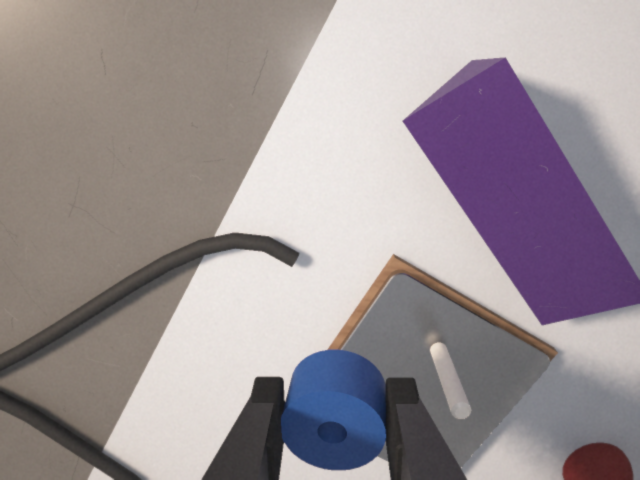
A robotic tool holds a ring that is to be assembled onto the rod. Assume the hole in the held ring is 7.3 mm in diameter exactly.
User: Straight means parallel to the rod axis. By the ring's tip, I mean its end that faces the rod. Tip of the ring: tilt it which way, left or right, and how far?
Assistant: 7° to the left
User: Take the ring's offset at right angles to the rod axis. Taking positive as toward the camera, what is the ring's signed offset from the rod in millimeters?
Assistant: +24.5 mm
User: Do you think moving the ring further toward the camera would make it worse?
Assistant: Yes
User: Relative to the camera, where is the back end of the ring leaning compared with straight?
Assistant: Away from the camera
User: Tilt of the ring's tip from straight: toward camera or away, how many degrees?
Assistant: Toward, 6°
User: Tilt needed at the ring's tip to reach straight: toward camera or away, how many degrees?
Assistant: Away, 6°
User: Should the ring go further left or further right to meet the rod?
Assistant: right
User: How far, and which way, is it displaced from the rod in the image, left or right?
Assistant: 33.5 mm left
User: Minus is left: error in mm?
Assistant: -33.5 mm
